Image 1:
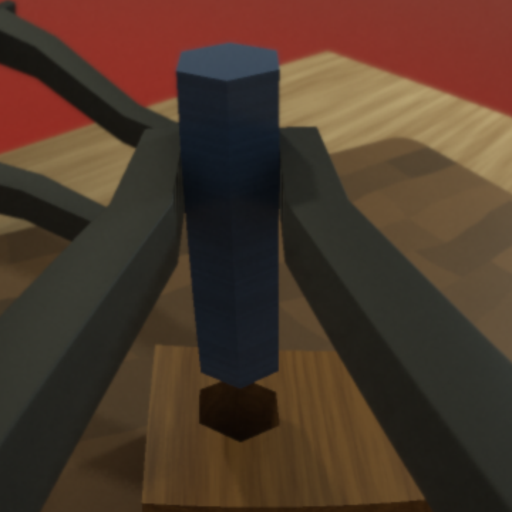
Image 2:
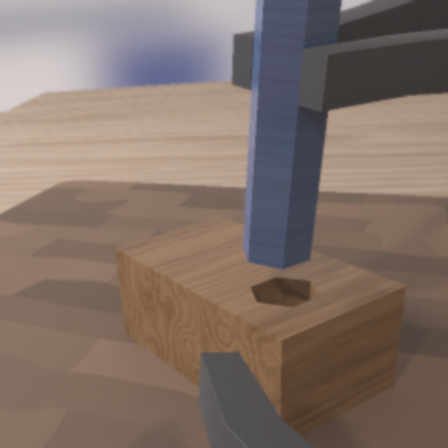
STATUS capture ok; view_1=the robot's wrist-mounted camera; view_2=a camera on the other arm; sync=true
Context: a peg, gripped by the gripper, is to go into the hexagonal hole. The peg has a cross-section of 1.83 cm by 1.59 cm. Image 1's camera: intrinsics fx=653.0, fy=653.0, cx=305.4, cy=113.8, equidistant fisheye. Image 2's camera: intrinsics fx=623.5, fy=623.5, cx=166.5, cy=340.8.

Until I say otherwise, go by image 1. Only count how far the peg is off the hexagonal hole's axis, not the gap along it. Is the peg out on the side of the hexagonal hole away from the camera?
Yes
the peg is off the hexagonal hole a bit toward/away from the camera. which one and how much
away, 4 mm
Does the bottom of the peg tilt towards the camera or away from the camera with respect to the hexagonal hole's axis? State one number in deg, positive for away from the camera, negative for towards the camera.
1
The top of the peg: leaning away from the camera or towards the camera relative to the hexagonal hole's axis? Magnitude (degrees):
Towards, 1°
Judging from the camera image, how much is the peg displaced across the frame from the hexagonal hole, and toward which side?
1 mm toward the left
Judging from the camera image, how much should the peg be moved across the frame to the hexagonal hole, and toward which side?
1 mm toward the right
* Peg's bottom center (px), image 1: [239, 356]
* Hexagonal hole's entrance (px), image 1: [238, 407]
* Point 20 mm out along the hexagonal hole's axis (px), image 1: [245, 342]
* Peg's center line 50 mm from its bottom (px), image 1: [230, 141]
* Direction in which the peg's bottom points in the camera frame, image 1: [-0.02, 0.91, 0.41]
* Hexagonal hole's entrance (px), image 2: [284, 291]
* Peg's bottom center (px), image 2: [275, 252]
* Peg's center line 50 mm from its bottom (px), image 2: [294, 42]
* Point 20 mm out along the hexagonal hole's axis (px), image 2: [285, 221]
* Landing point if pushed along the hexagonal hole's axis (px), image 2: [275, 296]
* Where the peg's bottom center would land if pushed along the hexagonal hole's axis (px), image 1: [235, 395]
